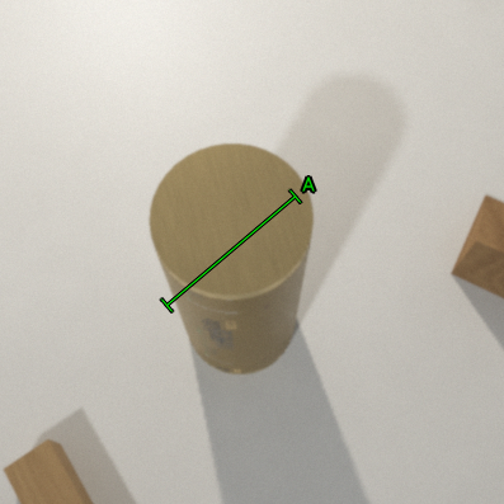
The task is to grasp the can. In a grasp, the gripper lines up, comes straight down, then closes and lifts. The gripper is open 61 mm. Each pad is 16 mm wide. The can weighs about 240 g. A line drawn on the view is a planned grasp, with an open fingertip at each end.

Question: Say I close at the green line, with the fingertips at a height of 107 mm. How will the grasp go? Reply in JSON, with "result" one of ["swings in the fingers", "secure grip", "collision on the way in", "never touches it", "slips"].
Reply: {"result": "secure grip"}
